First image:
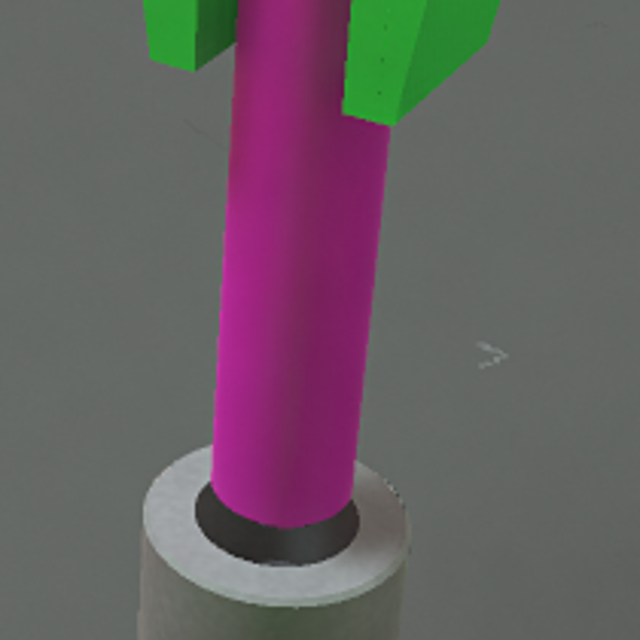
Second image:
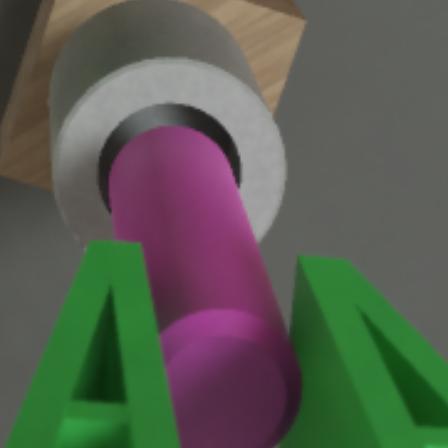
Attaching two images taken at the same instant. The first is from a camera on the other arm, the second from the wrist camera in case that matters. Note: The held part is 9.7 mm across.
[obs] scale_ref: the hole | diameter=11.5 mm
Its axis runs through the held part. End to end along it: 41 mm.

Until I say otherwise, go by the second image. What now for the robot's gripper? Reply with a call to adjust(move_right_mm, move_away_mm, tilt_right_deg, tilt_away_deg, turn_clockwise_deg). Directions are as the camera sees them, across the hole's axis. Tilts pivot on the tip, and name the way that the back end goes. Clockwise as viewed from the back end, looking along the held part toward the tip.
adjust(0.1, -0.2, 0, 0, 0)
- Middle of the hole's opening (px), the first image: (276, 513)
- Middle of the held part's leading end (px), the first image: (280, 494)
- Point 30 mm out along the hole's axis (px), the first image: (308, 131)
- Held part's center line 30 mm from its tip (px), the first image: (311, 107)
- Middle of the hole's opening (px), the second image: (169, 173)
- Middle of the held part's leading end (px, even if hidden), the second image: (169, 181)
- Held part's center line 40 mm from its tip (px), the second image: (219, 388)
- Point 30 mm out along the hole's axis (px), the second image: (202, 312)
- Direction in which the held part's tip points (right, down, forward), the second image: [0.00, -0.13, 0.99]
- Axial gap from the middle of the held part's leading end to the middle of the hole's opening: 2 mm
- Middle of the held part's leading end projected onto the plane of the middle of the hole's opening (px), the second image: (168, 175)
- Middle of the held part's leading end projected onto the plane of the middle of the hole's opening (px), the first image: (278, 512)
